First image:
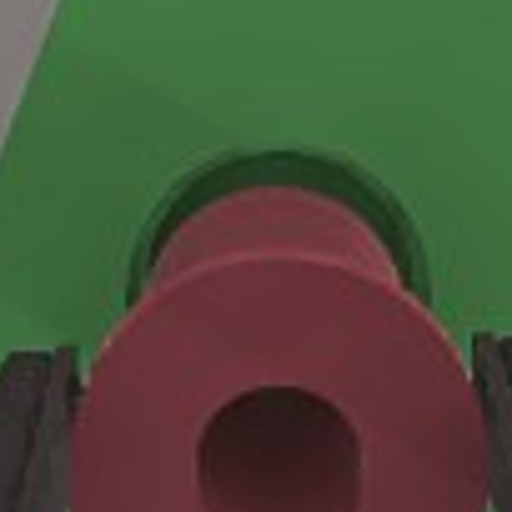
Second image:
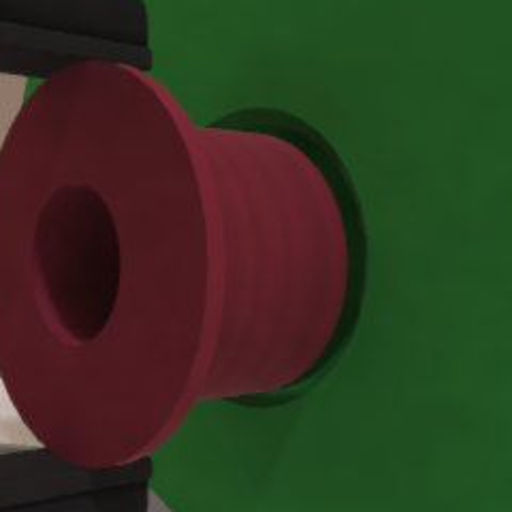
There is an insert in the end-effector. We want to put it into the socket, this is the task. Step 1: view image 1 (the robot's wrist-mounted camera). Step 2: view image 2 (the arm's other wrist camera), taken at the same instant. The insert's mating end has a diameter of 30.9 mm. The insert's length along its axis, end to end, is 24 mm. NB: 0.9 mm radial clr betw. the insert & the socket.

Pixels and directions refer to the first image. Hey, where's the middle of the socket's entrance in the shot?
(278, 295)

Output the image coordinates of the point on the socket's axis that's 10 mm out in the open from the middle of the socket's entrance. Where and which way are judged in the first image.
(280, 349)

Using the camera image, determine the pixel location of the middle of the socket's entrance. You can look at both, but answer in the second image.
(244, 257)

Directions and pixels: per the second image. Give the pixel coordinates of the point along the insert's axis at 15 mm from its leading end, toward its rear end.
(143, 263)

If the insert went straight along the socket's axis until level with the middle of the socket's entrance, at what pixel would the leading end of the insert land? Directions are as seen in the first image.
(273, 308)

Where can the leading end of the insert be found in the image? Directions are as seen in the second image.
(242, 262)

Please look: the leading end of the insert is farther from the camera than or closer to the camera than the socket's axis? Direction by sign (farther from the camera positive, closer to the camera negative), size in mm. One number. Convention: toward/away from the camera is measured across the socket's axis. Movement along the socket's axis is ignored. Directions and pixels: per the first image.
1.5

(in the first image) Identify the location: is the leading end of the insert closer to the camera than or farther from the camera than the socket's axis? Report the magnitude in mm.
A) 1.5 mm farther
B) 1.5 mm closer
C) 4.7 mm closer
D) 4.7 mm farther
A

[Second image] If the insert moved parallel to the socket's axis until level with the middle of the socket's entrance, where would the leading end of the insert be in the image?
(253, 262)

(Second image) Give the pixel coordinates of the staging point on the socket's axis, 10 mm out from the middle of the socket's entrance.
(181, 257)

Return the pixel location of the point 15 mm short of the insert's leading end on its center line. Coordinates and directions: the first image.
(276, 405)

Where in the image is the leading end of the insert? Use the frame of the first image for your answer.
(274, 317)
